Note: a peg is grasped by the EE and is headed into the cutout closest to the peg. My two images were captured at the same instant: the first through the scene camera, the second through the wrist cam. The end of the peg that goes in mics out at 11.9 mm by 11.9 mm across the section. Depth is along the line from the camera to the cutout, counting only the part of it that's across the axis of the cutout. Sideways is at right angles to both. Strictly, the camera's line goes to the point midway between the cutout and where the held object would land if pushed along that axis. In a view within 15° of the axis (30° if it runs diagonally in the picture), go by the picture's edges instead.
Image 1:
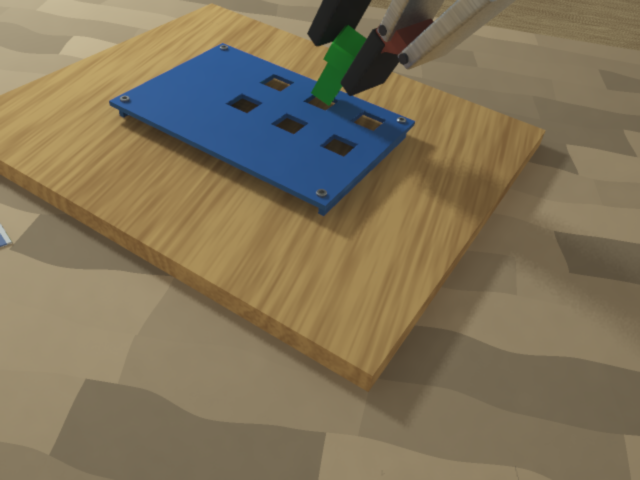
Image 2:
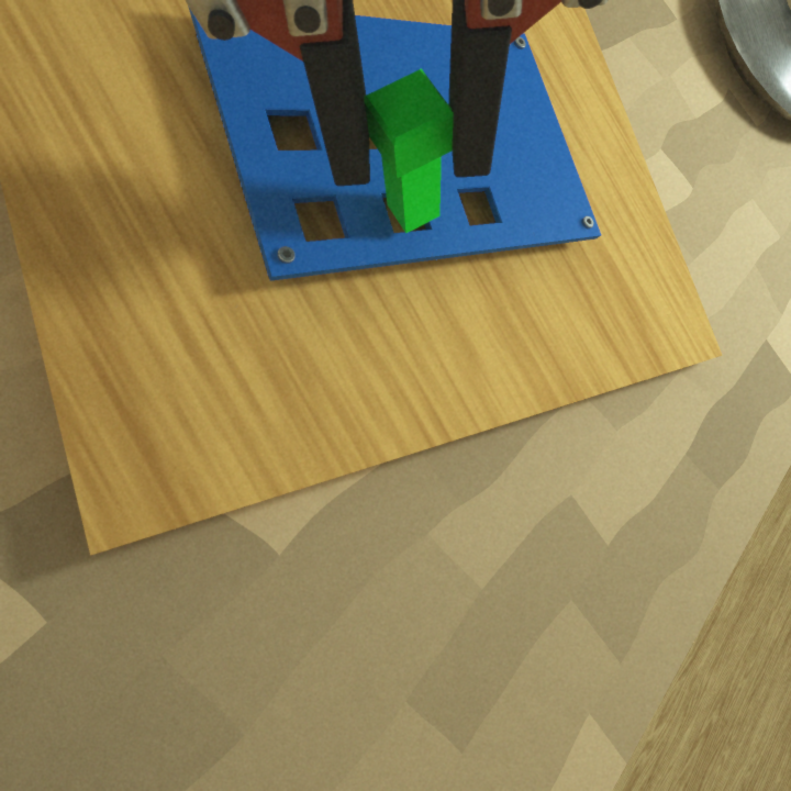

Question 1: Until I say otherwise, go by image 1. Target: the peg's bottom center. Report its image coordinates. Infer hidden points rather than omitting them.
(324, 93)

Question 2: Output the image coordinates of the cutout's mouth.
(321, 100)

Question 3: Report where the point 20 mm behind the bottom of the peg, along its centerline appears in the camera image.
(337, 70)

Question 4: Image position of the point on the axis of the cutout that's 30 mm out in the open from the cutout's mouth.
(326, 48)

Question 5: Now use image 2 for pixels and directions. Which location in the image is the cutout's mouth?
(406, 211)

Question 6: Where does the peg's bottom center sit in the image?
(413, 212)

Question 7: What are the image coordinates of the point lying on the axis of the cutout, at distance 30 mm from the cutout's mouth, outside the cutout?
(453, 150)

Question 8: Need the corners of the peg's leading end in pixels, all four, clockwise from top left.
(391, 207), (419, 192), (436, 216), (407, 231)

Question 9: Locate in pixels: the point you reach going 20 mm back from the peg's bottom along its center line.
(411, 167)

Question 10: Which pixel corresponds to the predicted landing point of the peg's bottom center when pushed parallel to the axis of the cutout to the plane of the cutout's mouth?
(408, 217)

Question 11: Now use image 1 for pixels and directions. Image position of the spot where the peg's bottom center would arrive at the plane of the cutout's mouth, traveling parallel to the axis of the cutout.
(323, 99)

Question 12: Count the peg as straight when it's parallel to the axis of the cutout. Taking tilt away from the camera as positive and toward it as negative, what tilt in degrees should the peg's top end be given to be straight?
+23°

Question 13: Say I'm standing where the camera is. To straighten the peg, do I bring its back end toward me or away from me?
Away

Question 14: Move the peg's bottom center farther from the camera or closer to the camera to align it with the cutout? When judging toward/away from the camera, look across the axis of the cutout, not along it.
closer

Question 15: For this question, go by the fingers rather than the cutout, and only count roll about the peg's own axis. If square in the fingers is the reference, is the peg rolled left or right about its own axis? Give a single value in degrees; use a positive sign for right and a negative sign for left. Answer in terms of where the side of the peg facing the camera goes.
27

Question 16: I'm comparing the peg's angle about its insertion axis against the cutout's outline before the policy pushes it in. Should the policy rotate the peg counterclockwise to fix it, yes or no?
No.

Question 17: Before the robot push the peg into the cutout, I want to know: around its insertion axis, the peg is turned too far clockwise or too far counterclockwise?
Too far counterclockwise
